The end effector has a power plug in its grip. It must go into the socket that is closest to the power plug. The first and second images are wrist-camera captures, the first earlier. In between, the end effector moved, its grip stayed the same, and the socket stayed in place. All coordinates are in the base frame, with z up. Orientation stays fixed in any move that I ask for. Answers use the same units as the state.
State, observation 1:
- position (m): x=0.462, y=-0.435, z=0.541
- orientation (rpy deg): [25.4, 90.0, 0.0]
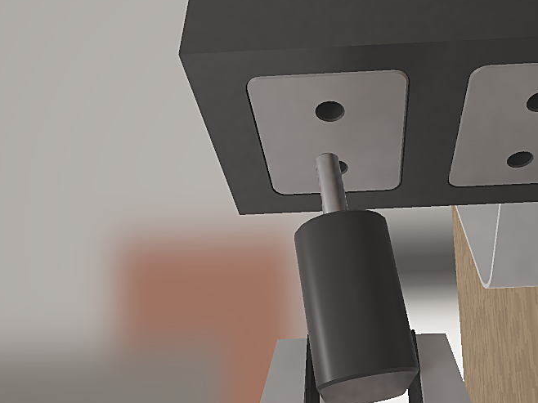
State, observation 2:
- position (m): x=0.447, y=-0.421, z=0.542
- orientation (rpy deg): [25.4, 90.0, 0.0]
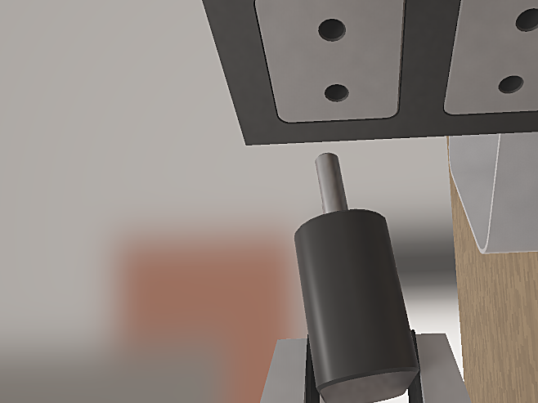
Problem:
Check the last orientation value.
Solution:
[25.4, 90.0, 0.0]
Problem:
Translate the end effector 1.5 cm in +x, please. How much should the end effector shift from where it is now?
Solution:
x=0.015, y=0.000, z=0.000
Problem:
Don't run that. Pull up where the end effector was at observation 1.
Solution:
x=0.462, y=-0.435, z=0.541
